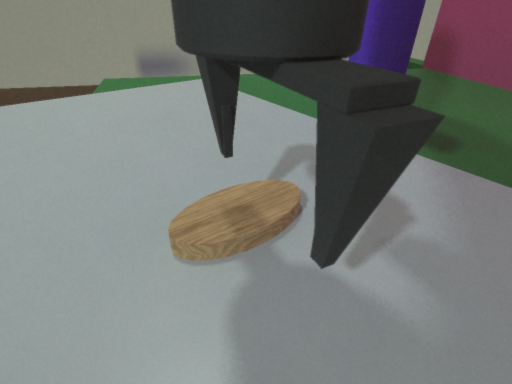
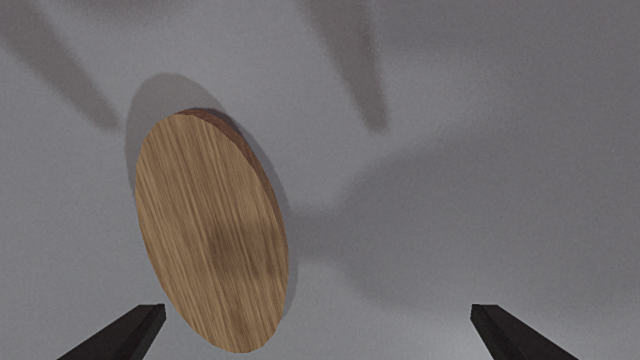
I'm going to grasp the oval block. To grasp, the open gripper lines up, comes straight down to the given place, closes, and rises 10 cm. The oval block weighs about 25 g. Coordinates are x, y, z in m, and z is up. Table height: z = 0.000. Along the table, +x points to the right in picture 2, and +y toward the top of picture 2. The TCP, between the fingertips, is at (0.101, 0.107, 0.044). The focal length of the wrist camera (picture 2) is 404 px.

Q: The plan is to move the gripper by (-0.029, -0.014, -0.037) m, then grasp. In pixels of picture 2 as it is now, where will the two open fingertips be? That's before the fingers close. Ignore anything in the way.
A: (129, 284) and (354, 284)

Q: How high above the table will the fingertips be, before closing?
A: 0.007 m

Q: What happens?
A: It's held firmly, and lifts cleanly.

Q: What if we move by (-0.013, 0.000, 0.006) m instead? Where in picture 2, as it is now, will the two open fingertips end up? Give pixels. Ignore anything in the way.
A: (108, 324) and (429, 324)

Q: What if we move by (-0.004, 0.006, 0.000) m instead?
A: (147, 293) and (456, 293)

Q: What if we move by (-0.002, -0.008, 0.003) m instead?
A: (157, 342) and (462, 343)
